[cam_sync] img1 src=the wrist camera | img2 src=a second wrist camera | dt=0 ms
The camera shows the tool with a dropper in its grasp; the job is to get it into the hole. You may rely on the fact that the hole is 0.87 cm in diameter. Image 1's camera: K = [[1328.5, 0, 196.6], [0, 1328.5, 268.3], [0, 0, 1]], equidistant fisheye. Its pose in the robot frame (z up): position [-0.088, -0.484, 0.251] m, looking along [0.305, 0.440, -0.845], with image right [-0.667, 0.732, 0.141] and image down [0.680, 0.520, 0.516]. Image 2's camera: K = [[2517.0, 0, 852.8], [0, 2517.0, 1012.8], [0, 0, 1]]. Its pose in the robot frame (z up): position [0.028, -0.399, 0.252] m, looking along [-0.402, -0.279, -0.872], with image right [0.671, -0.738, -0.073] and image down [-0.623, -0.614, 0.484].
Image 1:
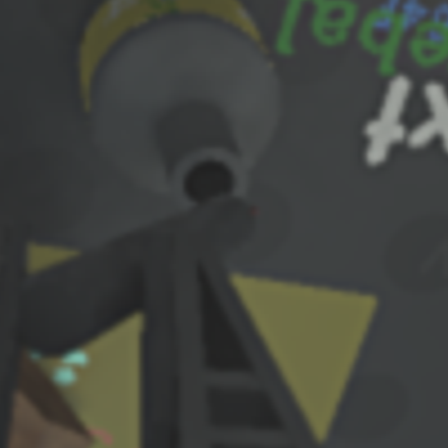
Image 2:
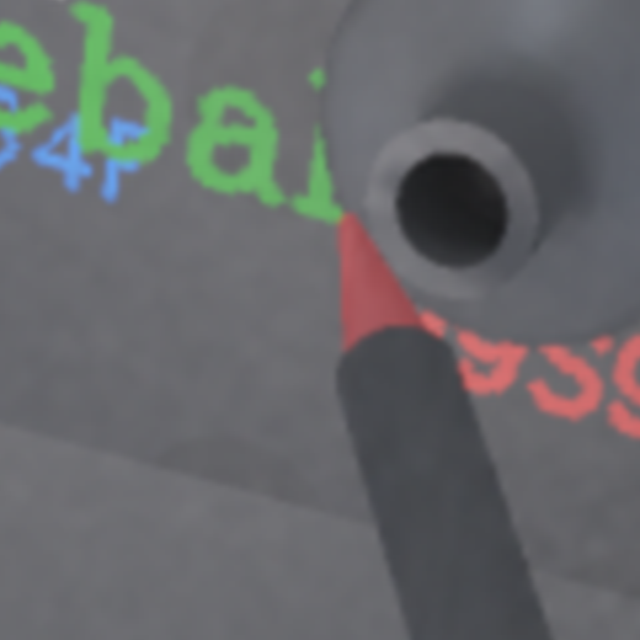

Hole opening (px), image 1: (209, 183)
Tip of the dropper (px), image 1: (252, 210)
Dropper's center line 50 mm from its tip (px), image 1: (173, 251)
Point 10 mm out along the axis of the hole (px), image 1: (218, 212)
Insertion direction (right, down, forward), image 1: [-0.14, -0.52, 0.84]
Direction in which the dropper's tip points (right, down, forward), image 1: [0.24, -0.14, 0.96]
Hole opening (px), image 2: (452, 210)
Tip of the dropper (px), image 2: (348, 221)
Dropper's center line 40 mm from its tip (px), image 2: (462, 579)
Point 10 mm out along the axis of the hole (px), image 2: (422, 239)
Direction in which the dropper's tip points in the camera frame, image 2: [-0.30, -0.76, 0.58]
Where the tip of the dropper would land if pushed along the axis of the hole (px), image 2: (376, 197)
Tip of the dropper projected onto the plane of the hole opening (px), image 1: (243, 185)
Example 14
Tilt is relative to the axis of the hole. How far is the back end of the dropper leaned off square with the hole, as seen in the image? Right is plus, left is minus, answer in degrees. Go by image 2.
21°
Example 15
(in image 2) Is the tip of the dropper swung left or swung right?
It's swung left.
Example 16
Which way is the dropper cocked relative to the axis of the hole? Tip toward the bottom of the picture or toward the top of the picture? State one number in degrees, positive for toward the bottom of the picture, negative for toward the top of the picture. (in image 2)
-22
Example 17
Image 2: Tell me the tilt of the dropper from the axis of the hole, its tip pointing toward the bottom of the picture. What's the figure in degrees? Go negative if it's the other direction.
-22
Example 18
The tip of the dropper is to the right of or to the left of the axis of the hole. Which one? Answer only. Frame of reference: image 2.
Left
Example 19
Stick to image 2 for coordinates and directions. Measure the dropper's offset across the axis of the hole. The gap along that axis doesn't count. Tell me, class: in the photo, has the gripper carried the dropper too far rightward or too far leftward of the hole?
It has carried it too far leftward.
